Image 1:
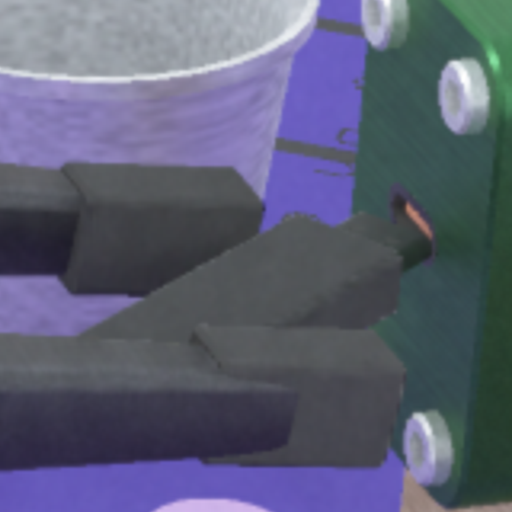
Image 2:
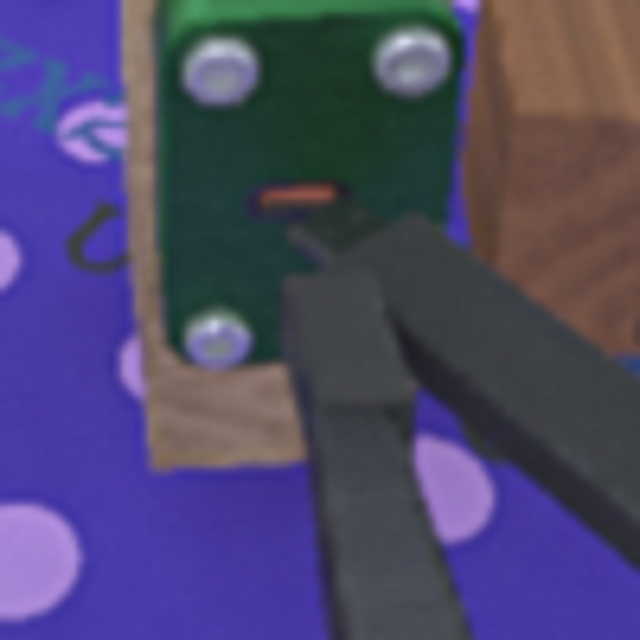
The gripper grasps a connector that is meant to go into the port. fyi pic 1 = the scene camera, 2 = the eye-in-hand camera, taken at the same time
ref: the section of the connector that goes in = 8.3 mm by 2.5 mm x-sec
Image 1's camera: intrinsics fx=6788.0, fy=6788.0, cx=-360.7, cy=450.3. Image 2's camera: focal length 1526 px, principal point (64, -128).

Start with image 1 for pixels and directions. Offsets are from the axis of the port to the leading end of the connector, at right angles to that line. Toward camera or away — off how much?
1 mm toward the camera.

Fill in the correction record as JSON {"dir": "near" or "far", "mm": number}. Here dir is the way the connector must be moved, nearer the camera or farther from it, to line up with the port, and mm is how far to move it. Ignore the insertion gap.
{"dir": "far", "mm": 1}

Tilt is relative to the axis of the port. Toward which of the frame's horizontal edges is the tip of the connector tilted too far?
Toward the top edge

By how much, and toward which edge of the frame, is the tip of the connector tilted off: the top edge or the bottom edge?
15° toward the top edge

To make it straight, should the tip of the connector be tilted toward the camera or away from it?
The tip should be tilted 29° toward the camera.

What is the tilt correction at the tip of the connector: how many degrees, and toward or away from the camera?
29° toward the camera

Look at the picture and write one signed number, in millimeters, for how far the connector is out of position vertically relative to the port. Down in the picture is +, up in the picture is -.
+1 mm

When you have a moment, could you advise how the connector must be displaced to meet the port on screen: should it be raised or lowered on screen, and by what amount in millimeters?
Raised, 1 mm

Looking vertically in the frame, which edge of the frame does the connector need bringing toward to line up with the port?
The top edge
